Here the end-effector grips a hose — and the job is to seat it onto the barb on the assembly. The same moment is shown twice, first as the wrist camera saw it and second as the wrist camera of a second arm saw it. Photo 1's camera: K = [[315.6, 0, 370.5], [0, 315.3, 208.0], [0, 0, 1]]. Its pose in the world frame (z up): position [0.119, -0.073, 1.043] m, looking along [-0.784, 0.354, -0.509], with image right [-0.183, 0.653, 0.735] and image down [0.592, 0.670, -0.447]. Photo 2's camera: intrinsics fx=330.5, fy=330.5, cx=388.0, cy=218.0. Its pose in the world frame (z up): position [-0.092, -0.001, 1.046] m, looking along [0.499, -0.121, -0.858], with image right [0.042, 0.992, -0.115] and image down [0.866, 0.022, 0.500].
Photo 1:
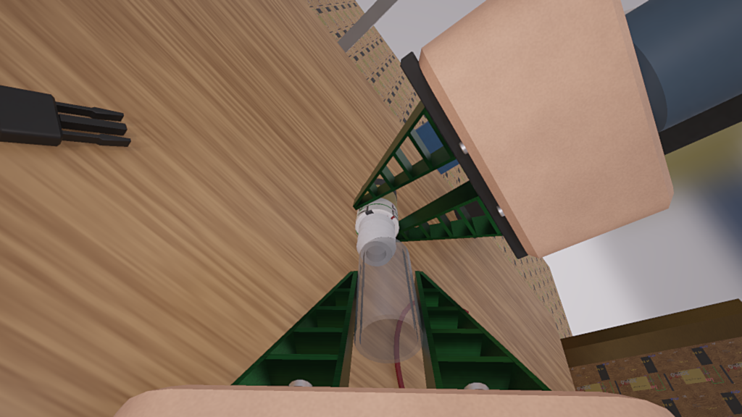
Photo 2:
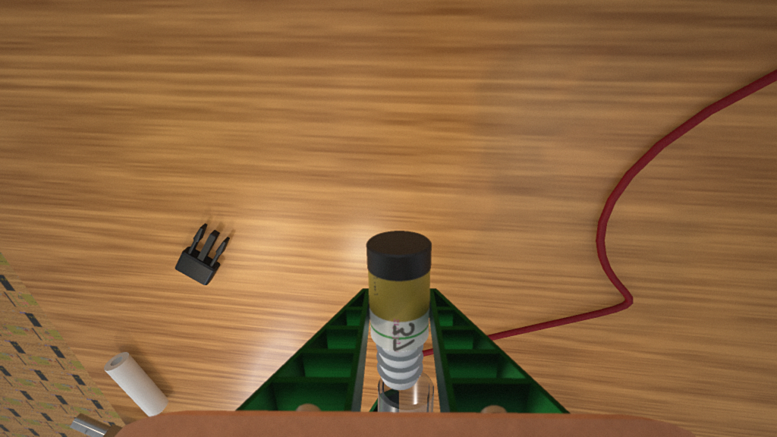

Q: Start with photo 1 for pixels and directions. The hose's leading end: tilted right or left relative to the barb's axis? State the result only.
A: Left
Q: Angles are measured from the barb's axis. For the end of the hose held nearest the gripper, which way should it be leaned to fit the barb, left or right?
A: left
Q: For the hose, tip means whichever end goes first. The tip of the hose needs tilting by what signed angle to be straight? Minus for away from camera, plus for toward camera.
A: +3°
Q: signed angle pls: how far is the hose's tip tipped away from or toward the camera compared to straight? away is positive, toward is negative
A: +3°
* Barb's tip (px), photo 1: [376, 254]
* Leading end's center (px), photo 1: [384, 257]
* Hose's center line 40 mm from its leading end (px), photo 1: [388, 334]
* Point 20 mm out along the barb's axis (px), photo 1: [374, 286]
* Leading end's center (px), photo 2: [405, 386]
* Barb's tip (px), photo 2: [400, 375]
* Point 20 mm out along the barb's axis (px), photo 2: [400, 414]
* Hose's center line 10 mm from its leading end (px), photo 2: [405, 407]
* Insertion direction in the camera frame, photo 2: [-0.02, -0.95, -0.32]
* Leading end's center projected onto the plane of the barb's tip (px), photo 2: [405, 381]
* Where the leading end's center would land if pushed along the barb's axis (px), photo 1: [384, 254]
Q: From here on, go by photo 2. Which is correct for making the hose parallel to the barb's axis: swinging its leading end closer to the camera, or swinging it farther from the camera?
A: Closer
